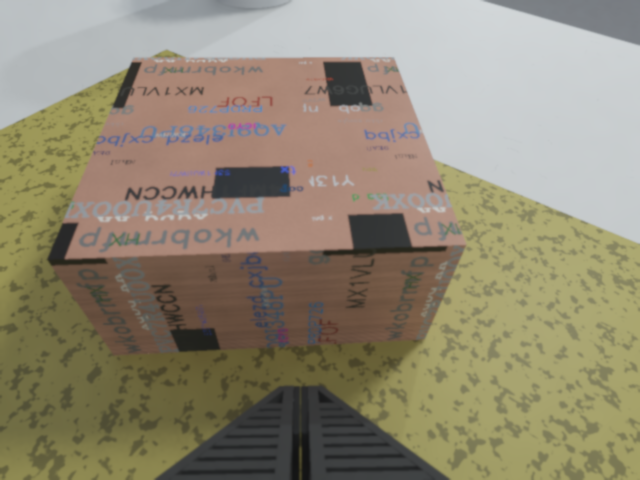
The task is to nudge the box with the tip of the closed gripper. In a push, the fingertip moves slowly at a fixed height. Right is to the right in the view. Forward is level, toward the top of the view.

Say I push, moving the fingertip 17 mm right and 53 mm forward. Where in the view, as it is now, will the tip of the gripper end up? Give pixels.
[345, 277]

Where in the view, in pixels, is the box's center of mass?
[269, 189]

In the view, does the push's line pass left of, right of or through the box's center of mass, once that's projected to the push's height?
Right of it

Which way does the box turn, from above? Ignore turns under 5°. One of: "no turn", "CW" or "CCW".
CCW

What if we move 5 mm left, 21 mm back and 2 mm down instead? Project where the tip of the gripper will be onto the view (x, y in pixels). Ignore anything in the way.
[282, 479]

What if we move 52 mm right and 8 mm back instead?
[463, 433]
